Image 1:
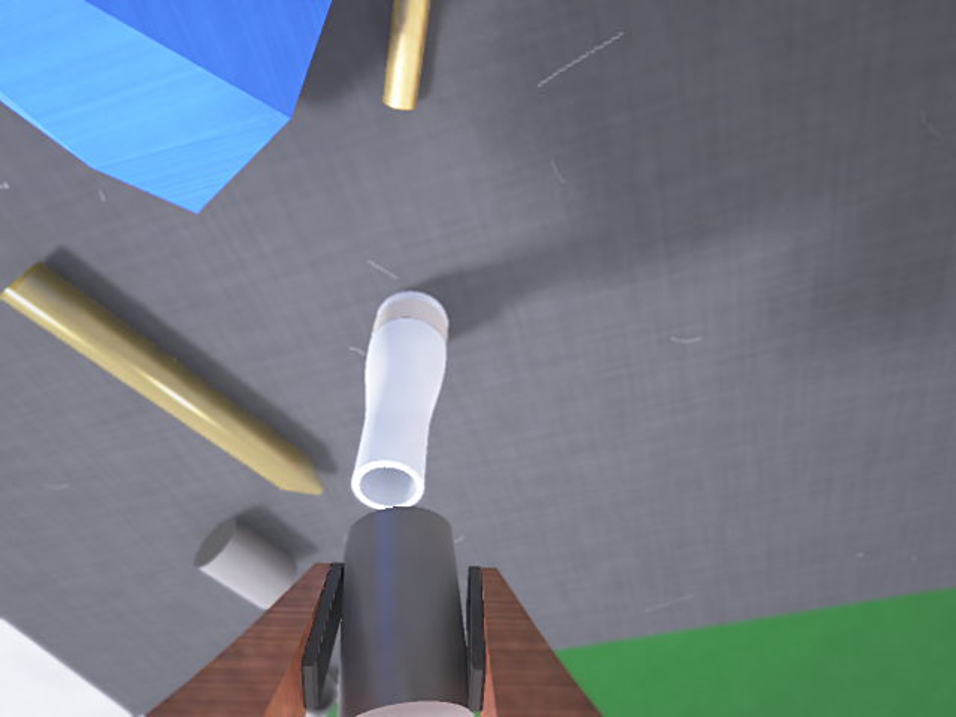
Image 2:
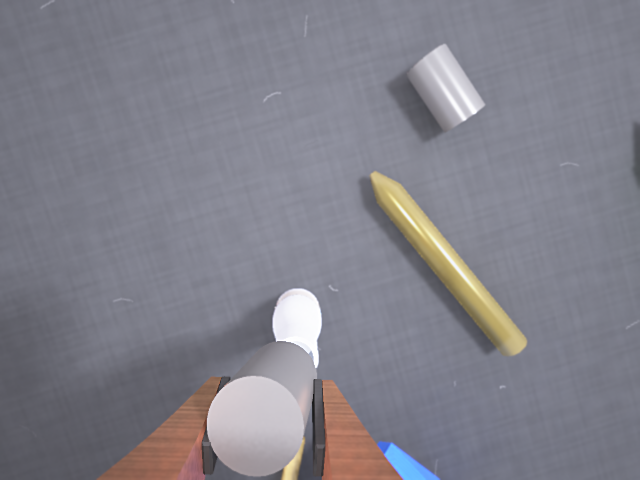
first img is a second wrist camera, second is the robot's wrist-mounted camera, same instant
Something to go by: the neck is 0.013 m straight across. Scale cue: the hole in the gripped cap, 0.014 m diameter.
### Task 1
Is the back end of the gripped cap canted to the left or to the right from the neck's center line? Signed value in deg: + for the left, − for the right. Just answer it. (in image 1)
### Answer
-8
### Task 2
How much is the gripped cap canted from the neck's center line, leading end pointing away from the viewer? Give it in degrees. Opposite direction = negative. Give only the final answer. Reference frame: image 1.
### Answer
-4
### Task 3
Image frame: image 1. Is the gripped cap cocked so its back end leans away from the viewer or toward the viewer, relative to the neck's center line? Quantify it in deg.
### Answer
4° away
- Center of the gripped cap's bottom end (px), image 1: (399, 537)
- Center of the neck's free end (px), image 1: (387, 487)
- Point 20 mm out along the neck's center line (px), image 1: (373, 583)
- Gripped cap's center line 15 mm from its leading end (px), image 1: (402, 625)
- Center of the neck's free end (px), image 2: (295, 359)
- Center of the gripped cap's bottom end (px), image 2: (282, 376)
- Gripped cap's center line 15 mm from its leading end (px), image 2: (270, 398)
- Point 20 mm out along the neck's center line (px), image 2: (293, 390)
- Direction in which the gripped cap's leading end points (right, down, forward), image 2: [0.08, 0.04, 1.00]
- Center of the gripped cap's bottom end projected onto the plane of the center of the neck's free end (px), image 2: (284, 359)
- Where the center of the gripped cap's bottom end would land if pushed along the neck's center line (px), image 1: (405, 486)
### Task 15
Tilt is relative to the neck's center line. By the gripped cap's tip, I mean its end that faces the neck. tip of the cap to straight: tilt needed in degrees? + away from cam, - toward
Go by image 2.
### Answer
-5°
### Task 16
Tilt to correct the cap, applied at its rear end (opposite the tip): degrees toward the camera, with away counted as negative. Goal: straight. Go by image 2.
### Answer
-5°
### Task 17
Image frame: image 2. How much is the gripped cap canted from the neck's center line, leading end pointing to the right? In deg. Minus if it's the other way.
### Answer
8
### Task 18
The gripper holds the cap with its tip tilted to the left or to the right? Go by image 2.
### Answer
The tip is tilted to the right.
